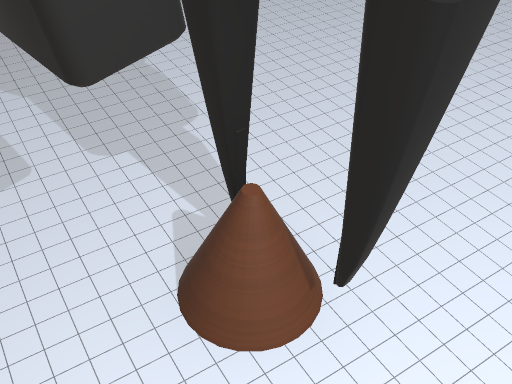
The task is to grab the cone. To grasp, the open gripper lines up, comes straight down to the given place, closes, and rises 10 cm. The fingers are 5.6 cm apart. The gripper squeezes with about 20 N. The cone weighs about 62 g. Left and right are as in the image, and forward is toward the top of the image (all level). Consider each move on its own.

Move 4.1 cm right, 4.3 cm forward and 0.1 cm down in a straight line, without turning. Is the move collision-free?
Yes

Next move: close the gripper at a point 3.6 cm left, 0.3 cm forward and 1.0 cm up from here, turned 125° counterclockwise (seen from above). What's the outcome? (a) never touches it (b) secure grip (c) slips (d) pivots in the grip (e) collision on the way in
a
